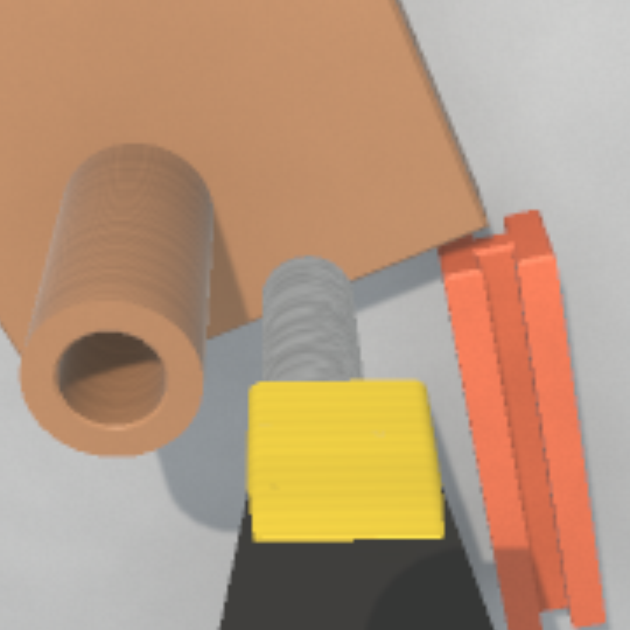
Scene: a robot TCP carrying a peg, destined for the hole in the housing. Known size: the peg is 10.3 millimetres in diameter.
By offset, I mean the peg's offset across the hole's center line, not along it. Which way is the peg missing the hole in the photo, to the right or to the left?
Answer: It's missing it to the right.

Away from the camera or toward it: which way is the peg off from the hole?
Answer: toward

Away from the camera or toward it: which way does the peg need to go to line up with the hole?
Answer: away

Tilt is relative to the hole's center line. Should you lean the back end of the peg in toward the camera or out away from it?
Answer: away

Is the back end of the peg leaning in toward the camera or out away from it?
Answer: toward
